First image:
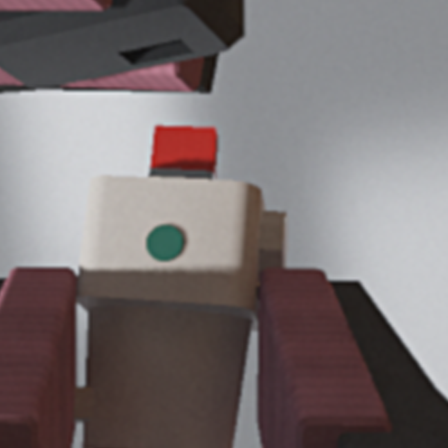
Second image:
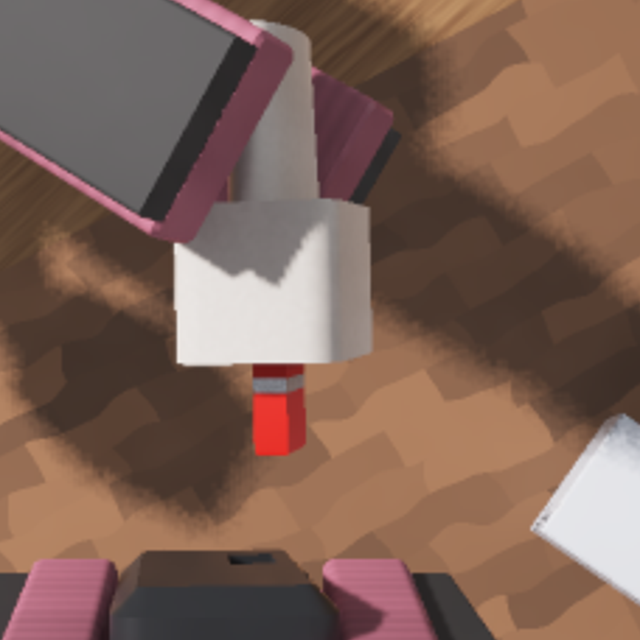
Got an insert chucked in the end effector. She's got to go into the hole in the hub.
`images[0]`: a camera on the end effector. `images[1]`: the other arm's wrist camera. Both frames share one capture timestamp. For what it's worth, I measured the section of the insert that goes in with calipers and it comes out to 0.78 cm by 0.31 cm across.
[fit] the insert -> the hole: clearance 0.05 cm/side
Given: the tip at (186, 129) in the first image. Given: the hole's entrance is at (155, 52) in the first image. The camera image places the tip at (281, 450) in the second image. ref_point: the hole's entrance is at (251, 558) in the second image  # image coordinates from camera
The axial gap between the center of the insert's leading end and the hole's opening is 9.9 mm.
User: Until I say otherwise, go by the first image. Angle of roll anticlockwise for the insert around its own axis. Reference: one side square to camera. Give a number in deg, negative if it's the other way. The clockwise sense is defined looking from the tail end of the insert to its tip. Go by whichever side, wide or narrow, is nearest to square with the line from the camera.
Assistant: +9
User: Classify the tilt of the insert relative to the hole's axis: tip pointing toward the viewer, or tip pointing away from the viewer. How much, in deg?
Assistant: Toward, 1°
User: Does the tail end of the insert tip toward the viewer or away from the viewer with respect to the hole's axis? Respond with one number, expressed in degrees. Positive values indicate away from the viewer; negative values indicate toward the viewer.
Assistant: +1
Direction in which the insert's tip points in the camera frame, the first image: [0.10, -0.92, 0.39]
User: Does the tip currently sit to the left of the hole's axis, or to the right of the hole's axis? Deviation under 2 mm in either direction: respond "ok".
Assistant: Right
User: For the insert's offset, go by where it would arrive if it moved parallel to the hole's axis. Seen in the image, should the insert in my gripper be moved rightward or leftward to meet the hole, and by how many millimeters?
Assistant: Leftward, 4 mm
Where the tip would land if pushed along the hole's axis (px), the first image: (186, 57)
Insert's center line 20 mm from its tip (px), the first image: (171, 289)
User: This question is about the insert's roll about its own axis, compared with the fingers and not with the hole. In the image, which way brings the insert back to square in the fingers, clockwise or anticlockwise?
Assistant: clockwise
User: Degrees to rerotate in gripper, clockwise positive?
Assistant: +8°
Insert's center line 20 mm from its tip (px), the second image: (276, 238)
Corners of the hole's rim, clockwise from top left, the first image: (117, 52), (180, 39), (194, 52), (132, 65)
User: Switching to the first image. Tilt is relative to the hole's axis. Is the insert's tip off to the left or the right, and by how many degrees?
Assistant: The right, 5°
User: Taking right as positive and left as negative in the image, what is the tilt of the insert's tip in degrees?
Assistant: 5°
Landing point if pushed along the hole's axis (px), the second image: (282, 555)
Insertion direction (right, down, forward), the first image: [0.01, -0.91, 0.41]
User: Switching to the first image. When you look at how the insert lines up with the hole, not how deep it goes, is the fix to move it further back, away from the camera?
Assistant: No
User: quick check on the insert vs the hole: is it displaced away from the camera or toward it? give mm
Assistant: away from the camera, 2 mm
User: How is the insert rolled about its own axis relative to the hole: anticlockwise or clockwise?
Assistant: Clockwise
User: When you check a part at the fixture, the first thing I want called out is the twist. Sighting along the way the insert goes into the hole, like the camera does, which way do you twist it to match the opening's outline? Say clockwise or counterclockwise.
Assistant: counterclockwise
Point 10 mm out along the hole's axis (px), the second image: (250, 450)
